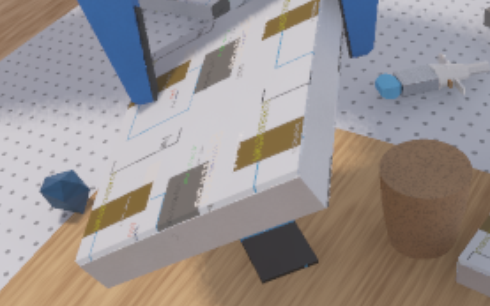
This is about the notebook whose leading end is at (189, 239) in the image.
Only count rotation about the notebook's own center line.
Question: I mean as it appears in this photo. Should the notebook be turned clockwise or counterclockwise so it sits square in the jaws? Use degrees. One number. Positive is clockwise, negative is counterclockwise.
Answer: 21
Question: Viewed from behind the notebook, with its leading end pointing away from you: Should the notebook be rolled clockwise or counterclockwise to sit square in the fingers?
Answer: Counterclockwise
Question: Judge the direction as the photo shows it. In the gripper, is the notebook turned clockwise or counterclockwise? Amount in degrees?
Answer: Counterclockwise, 21 degrees
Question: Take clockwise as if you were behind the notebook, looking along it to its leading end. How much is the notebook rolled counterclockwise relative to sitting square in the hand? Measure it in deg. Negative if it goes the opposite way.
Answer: -21
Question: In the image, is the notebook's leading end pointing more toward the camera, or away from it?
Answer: Toward
